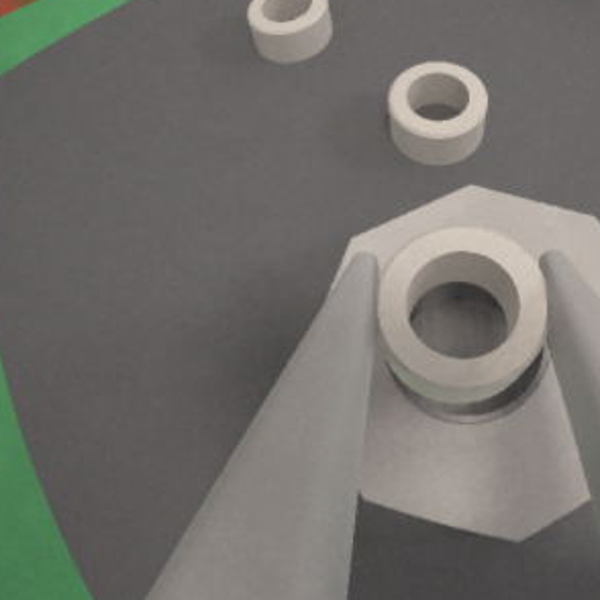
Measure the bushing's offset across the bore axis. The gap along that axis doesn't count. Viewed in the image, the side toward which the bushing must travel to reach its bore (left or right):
Right

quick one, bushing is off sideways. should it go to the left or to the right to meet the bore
to the right
